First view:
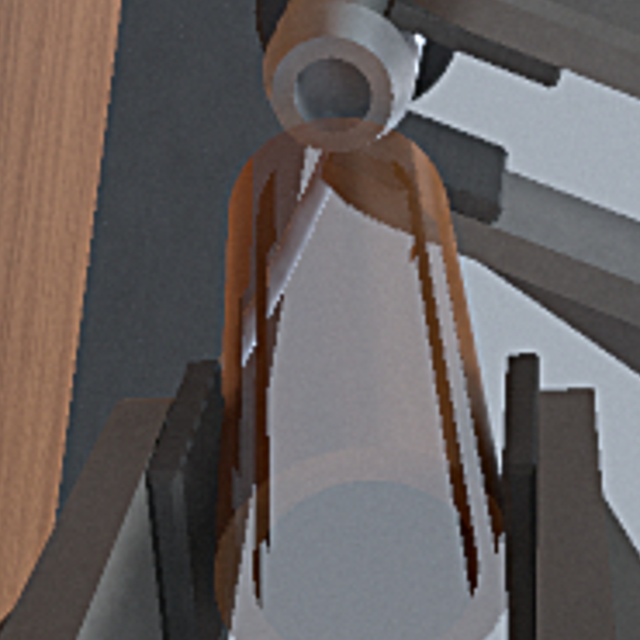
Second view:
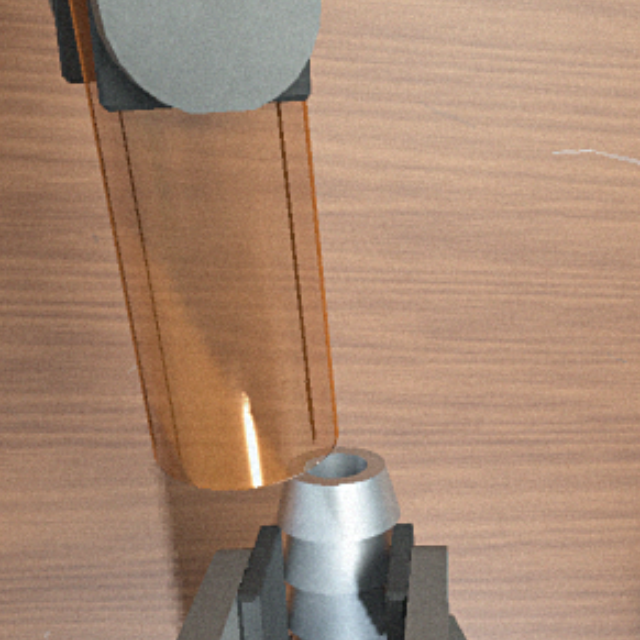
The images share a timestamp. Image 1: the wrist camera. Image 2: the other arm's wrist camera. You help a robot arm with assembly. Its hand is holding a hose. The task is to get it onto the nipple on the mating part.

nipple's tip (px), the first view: (332, 95)
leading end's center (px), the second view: (247, 442)
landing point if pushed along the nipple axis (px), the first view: (344, 197)
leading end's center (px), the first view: (339, 216)
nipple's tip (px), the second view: (336, 465)
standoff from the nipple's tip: 4 mm
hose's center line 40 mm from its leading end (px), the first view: (361, 504)
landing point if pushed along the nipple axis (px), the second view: (250, 482)
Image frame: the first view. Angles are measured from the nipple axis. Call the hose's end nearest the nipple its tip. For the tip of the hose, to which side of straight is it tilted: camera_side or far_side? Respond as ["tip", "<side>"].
["tip", "camera_side"]
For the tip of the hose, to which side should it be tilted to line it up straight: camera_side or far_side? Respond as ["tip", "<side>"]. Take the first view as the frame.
["tip", "far_side"]
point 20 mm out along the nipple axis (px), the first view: (302, 184)
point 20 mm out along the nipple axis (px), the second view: (325, 263)
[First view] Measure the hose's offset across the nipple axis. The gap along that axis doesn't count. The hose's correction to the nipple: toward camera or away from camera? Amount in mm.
Toward camera, 8 mm.
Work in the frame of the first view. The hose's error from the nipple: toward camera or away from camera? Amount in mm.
Away from camera, 8 mm.
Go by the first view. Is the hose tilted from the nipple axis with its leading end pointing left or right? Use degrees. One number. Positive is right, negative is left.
-8
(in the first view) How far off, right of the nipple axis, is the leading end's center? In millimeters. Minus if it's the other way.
3
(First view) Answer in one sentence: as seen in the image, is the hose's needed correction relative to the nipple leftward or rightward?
Its needed correction is leftward.
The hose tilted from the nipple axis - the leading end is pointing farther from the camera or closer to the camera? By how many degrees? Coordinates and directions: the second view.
farther, 8°
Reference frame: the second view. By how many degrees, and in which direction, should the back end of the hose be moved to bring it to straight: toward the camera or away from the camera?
8°, away from the camera
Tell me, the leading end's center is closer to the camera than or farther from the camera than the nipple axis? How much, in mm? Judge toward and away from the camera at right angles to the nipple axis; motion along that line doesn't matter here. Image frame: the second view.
closer, 3 mm
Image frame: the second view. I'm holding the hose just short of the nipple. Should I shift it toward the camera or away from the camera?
I should shift it away from the camera.
